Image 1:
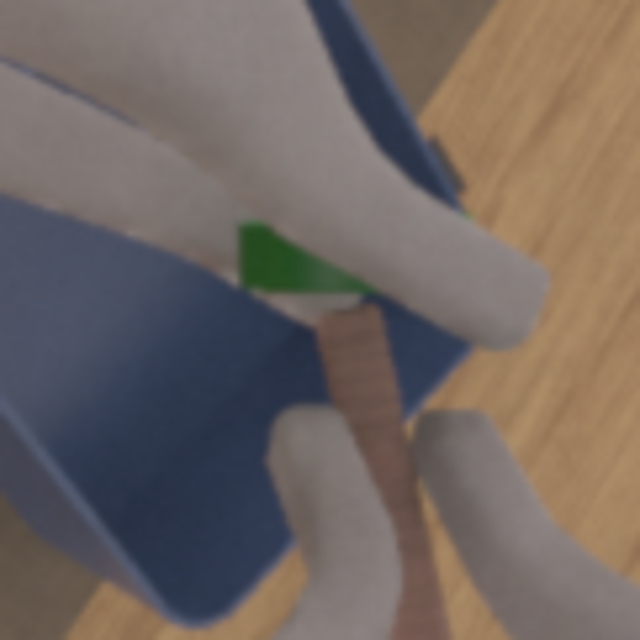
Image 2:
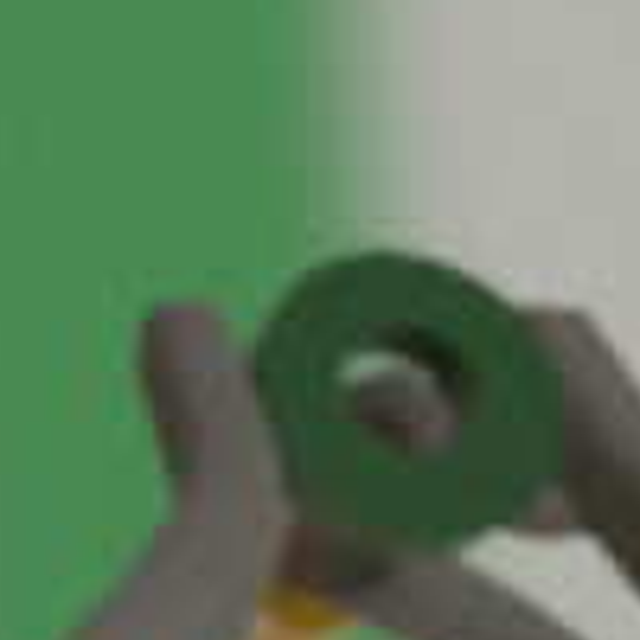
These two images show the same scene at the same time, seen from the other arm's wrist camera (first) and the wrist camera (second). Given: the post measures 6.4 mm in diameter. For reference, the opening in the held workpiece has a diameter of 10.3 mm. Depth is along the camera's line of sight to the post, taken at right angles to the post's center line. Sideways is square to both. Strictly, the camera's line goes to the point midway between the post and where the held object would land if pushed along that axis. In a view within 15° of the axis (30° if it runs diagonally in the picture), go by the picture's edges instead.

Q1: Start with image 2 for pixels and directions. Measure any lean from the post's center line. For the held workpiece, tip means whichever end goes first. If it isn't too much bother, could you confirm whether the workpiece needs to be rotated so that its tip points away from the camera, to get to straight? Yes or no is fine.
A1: Yes
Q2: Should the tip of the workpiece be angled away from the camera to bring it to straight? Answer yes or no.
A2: yes
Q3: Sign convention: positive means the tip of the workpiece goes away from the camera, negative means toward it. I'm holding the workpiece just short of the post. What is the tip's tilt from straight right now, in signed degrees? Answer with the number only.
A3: -9
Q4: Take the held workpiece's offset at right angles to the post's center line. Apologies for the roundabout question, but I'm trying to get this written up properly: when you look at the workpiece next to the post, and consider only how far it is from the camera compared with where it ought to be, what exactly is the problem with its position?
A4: It's too far from the camera
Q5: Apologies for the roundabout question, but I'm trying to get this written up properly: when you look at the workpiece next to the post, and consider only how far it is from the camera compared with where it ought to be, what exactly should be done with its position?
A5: Move it closer to the camera
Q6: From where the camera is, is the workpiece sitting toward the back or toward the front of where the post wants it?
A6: back
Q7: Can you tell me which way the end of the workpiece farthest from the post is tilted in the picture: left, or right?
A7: Right
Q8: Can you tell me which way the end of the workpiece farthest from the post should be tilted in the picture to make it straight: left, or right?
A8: Left
